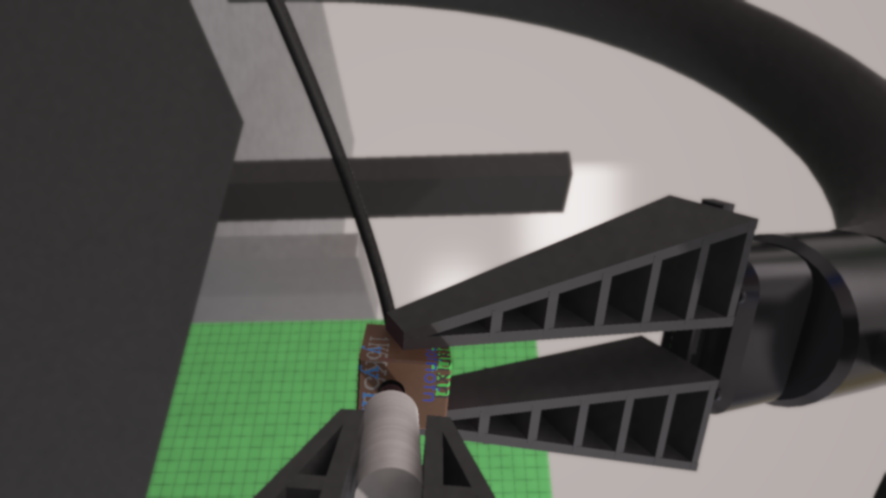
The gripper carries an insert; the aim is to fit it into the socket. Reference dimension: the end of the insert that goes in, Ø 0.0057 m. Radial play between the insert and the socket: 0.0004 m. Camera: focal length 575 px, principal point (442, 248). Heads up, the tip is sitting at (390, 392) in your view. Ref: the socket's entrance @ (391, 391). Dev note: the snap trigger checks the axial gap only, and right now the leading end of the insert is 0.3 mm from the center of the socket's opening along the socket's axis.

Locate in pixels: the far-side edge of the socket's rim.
(390, 404)
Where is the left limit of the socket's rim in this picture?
(377, 390)
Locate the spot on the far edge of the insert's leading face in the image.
(390, 401)
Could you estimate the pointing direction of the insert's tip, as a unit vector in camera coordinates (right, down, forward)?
[-0.08, -0.25, 0.97]
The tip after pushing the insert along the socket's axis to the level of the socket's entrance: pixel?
(391, 392)
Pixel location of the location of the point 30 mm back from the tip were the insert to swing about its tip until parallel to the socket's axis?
(382, 475)
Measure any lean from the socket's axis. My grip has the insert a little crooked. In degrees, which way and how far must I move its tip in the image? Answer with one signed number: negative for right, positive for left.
-2°
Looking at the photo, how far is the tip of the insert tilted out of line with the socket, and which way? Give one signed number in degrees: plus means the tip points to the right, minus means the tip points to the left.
-2°
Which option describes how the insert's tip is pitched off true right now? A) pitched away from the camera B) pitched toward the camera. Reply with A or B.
A
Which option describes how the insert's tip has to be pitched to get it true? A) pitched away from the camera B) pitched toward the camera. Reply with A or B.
B
